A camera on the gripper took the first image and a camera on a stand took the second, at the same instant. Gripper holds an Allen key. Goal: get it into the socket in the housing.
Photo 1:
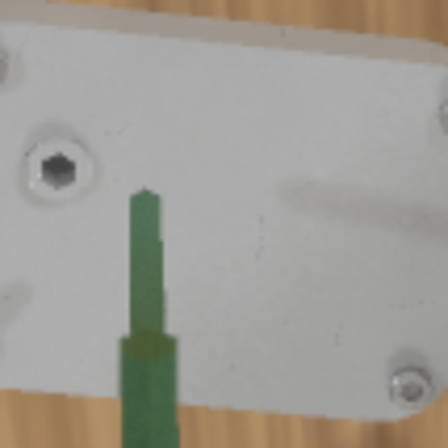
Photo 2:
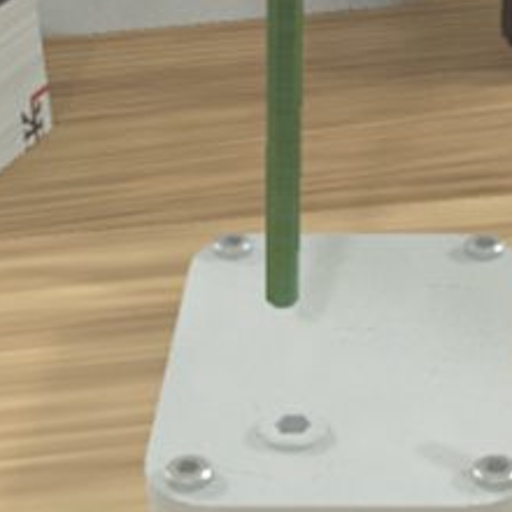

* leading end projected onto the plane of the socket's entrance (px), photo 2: (286, 380)
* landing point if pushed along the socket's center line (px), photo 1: (143, 168)
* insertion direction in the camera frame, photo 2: [-0.03, 0.83, 0.56]

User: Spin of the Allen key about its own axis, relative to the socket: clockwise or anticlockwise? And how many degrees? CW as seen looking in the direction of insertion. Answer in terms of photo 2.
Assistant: Can't tell exactly from this view: probably between 9 degrees clockwise and 20 degrees anticlockwise. I'd look again from closer, or from another side.

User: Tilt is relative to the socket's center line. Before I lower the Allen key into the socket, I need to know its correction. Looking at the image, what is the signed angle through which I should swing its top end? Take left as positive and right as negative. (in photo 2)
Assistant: 3°

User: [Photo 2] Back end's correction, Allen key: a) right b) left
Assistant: b
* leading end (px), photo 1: (144, 204)
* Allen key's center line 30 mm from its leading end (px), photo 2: (284, 66)

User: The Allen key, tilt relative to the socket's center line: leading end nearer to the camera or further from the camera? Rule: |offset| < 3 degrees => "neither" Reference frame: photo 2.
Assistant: neither
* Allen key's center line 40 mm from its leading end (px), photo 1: (148, 393)
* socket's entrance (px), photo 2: (292, 424)

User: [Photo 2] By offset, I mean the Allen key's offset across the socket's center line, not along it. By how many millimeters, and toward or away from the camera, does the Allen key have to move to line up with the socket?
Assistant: 10.1 mm toward the camera.

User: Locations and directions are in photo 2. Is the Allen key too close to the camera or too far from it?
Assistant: Too far
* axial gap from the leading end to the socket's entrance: 11.2 mm

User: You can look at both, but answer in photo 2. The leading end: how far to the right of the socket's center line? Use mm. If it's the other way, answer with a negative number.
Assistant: -0.5

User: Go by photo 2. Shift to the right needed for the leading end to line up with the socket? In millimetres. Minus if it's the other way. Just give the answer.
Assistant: 0.5
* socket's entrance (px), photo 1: (58, 171)
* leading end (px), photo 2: (282, 301)
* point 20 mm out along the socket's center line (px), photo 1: (51, 238)

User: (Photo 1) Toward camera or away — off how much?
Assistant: 0.8 mm toward the camera.
